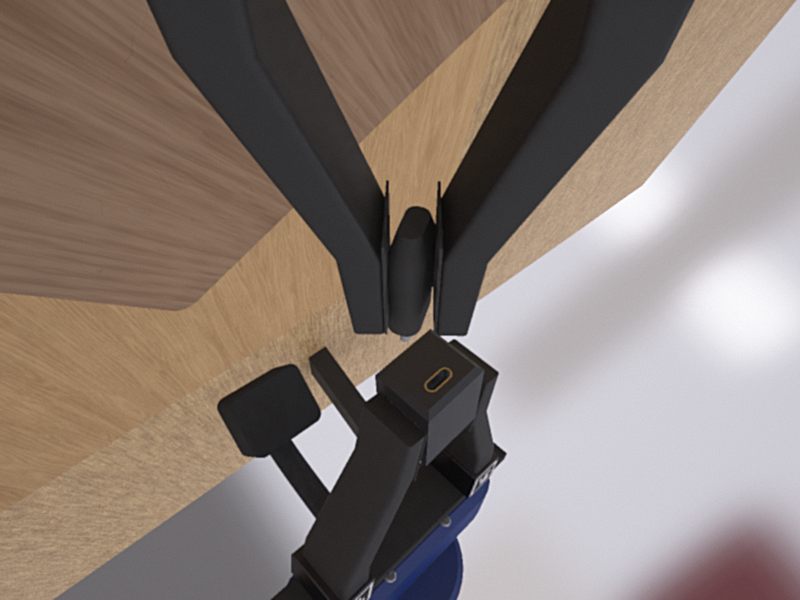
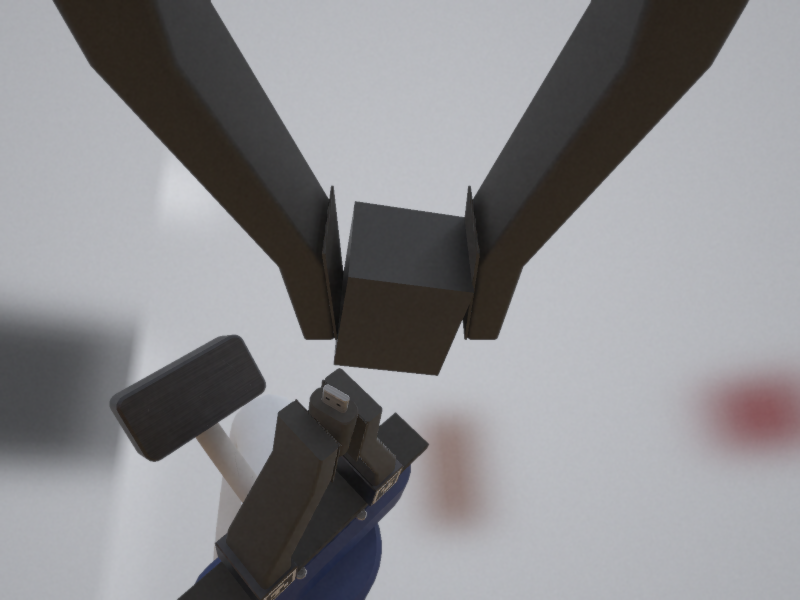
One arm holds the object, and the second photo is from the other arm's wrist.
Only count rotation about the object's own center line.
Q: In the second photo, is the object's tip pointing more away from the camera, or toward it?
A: toward

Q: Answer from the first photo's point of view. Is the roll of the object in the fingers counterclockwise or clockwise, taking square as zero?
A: clockwise

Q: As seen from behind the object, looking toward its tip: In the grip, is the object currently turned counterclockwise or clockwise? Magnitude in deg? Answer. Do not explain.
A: clockwise, 17 degrees
